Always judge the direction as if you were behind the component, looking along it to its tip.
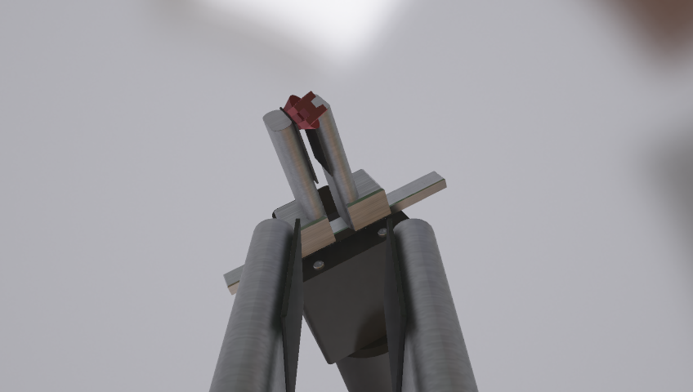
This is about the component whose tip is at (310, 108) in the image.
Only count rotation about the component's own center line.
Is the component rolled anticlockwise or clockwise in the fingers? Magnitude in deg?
Clockwise, 17.6°
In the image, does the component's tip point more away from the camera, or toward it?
Toward
